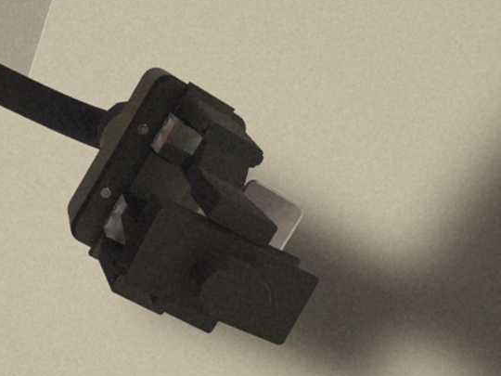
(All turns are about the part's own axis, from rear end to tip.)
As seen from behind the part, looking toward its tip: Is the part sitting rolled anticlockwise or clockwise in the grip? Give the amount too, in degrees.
4° clockwise
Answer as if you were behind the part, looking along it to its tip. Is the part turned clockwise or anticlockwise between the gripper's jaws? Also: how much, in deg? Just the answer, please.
4° clockwise
